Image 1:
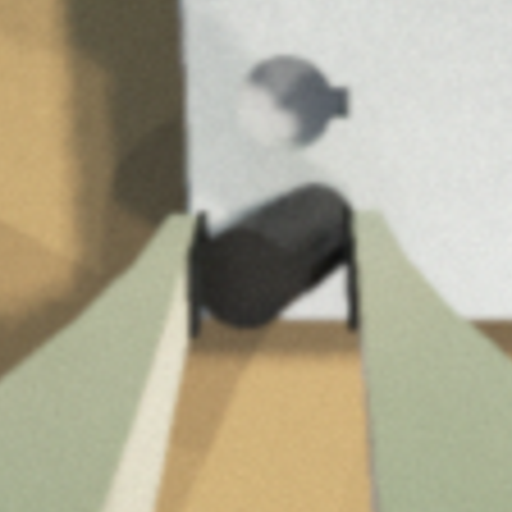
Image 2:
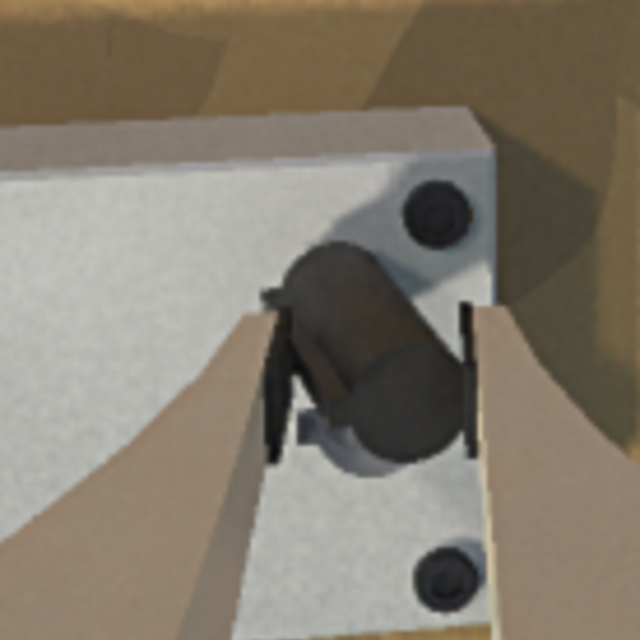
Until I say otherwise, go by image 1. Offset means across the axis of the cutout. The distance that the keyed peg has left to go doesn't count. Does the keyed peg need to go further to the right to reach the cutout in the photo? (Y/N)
N
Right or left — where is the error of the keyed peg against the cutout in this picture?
Right
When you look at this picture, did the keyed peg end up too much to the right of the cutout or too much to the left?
right
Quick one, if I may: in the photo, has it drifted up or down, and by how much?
Down, 13.2 mm
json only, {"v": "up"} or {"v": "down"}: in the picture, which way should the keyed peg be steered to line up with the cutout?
{"v": "up"}
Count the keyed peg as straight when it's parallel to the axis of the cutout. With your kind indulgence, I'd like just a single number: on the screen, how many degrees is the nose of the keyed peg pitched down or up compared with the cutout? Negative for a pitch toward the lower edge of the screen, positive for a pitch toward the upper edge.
-3°
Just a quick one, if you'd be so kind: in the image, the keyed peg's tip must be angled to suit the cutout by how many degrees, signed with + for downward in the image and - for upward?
-3°
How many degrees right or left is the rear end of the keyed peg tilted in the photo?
9° left.
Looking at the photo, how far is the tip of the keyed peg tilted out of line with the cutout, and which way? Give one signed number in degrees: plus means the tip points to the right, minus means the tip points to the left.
9°
